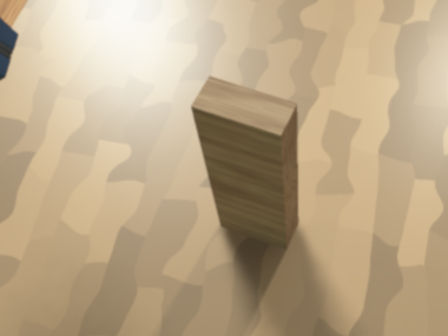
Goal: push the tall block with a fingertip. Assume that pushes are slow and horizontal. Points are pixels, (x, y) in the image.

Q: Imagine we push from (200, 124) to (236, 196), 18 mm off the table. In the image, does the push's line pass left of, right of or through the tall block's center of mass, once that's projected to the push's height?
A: Left of it

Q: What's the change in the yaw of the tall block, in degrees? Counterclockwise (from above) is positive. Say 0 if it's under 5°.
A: 33
